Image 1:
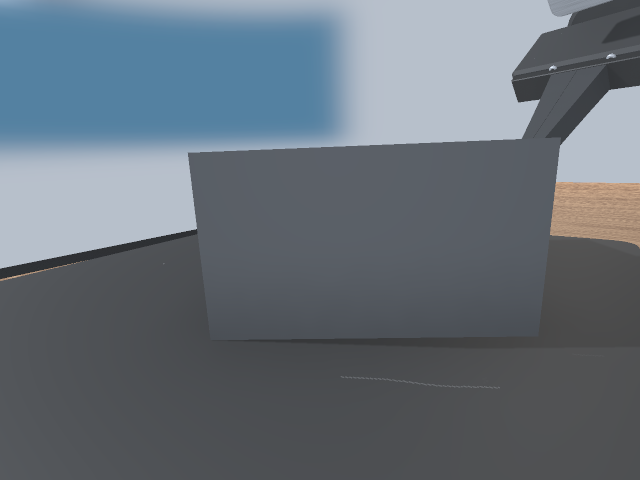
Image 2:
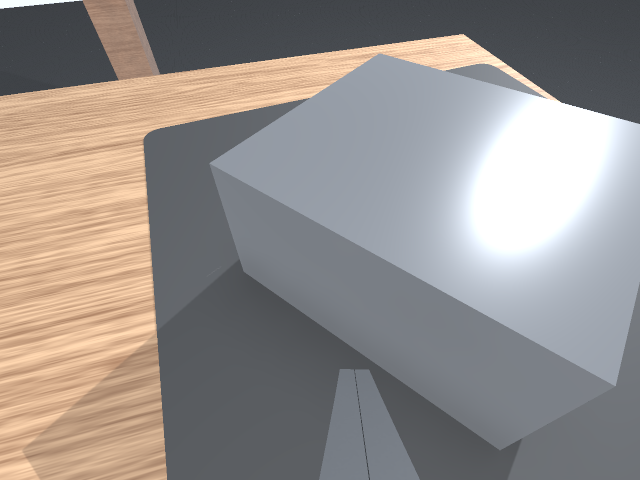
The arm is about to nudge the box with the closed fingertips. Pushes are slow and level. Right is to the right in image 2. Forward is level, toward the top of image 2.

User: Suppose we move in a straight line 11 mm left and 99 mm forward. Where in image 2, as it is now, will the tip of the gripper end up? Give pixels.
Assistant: (318, 176)

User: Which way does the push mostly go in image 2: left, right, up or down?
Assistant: up

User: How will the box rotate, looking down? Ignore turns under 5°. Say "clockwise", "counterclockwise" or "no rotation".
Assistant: clockwise
